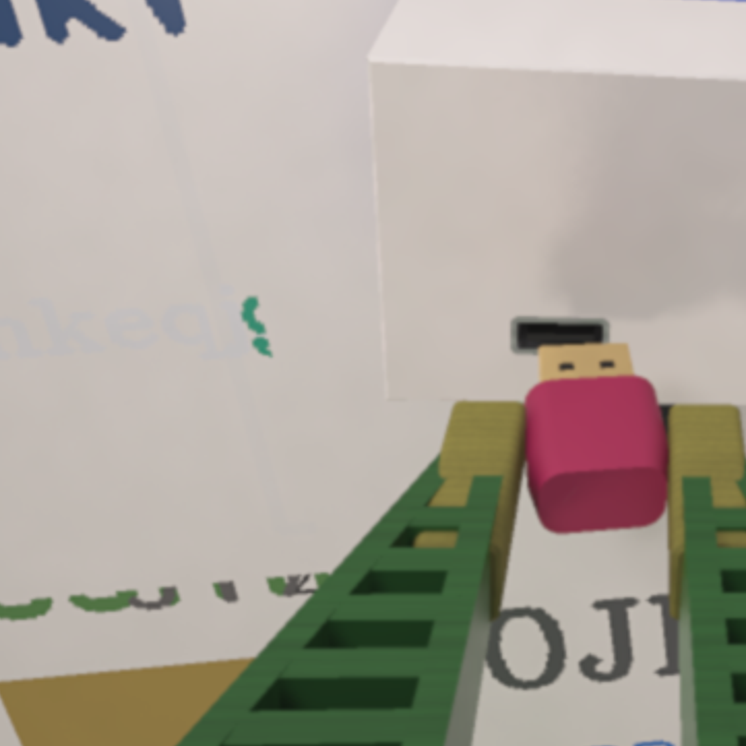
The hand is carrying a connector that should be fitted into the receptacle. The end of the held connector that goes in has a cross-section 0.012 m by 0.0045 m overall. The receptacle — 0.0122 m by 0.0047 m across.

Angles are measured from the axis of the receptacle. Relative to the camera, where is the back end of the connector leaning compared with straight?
Toward the camera
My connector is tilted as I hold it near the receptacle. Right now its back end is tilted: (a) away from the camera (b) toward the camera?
b
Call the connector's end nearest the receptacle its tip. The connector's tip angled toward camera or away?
away
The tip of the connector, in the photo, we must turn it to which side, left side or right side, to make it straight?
right
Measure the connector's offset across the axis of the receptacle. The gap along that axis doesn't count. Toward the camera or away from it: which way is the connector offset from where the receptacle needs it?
Toward
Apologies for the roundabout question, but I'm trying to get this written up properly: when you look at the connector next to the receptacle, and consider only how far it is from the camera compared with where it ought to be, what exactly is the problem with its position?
It's too close to the camera
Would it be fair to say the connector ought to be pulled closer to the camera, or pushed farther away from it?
pushed
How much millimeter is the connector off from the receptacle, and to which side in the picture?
4 mm to the right
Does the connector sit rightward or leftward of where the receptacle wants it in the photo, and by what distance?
Rightward, 4 mm
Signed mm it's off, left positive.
-4 mm
